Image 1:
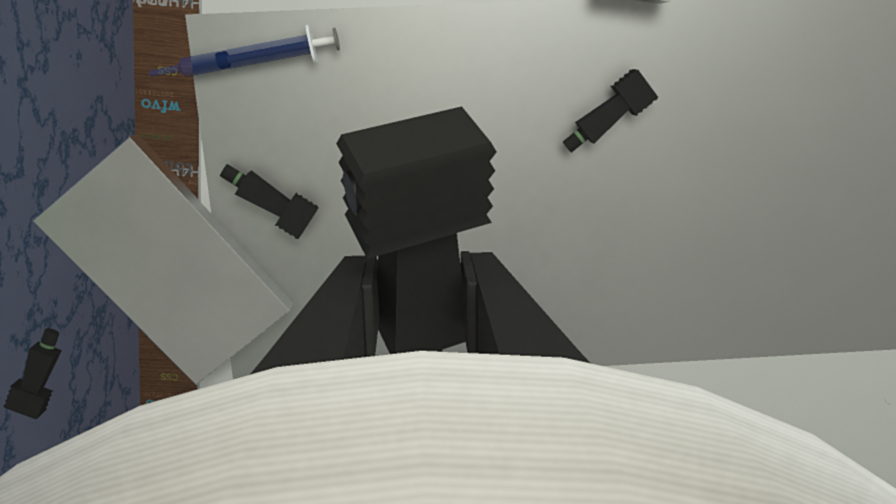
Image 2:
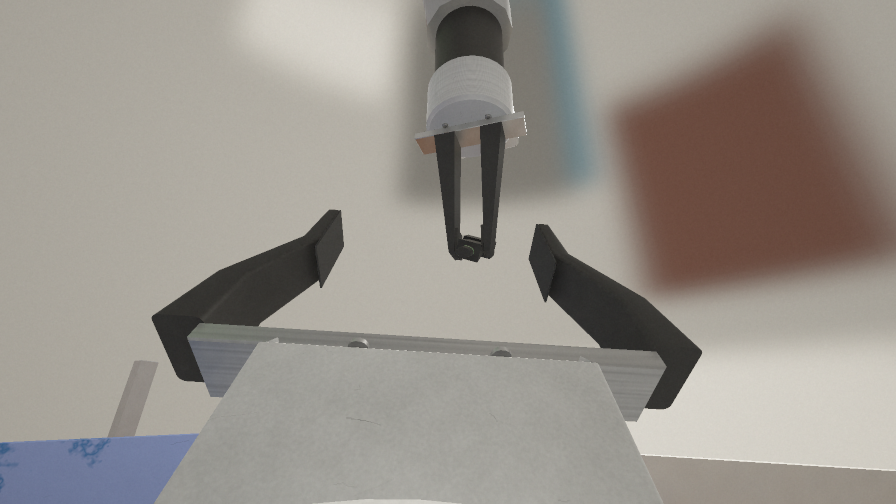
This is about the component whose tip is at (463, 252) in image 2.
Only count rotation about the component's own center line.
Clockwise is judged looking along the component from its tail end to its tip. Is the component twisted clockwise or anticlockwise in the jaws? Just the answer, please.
Anticlockwise

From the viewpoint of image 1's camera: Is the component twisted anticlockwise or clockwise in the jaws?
Anticlockwise
